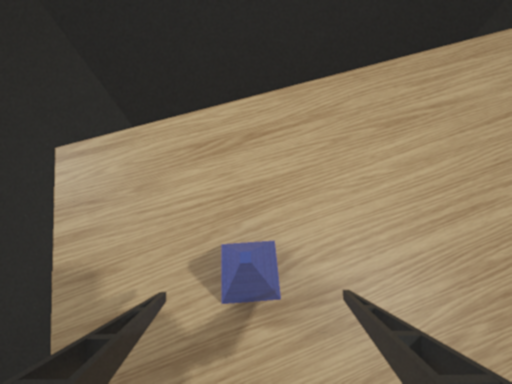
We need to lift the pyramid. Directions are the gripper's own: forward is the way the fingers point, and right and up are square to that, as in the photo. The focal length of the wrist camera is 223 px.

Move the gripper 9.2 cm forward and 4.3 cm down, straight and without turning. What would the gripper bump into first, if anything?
The table

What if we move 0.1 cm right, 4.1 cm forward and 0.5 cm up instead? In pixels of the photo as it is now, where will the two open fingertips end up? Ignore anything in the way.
(189, 264) and (323, 262)

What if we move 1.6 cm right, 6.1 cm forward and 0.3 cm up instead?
(214, 259) and (333, 257)

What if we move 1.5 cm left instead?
(140, 296) and (316, 294)

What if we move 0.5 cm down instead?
(167, 305) and (342, 303)
